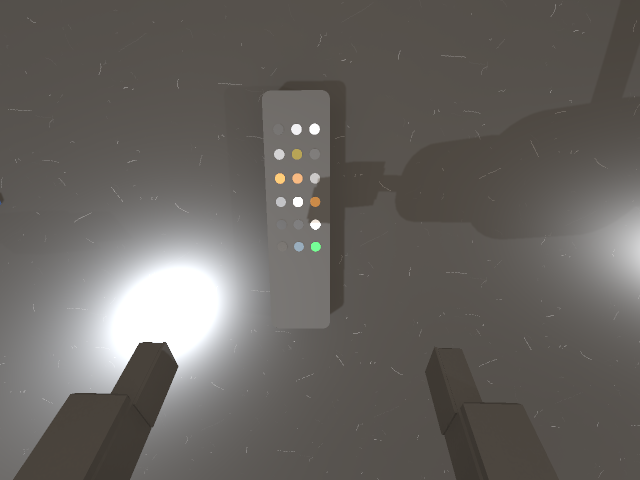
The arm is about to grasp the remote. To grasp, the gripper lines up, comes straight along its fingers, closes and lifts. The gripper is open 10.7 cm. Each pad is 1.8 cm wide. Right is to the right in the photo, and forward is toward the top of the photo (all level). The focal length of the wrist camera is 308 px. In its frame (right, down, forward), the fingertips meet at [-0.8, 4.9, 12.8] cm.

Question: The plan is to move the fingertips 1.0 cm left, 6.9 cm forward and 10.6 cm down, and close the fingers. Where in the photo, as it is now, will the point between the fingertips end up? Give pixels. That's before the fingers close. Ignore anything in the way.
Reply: [297, 182]

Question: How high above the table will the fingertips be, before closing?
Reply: 1.2 cm

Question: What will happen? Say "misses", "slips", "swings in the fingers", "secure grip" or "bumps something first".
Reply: secure grip
